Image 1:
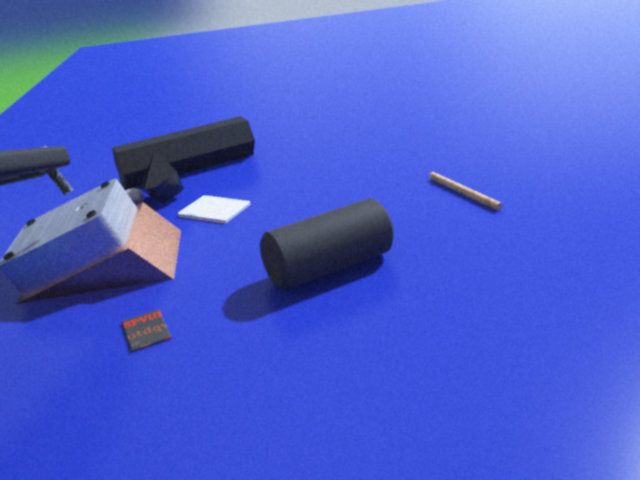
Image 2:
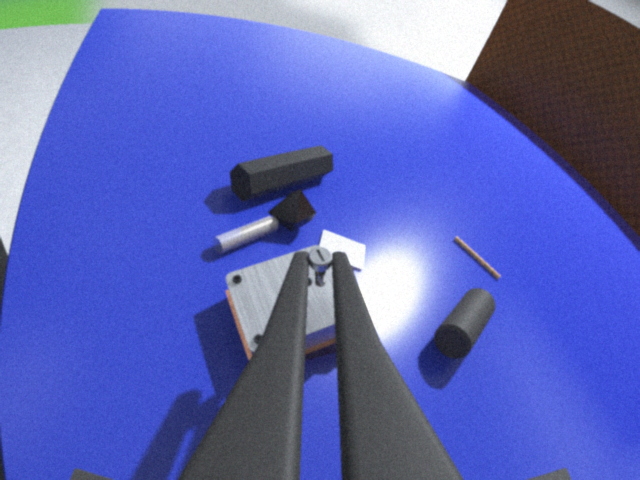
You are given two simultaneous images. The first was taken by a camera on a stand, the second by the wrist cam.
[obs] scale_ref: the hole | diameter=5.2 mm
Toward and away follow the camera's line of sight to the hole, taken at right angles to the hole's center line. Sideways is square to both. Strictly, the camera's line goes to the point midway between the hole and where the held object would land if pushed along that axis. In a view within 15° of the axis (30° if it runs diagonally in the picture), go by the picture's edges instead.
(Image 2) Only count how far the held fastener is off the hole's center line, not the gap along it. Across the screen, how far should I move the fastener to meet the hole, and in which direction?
7 mm to the left
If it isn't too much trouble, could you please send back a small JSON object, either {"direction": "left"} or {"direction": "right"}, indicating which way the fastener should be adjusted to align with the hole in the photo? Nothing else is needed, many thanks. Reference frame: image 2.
{"direction": "left"}
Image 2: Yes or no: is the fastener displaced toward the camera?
Yes
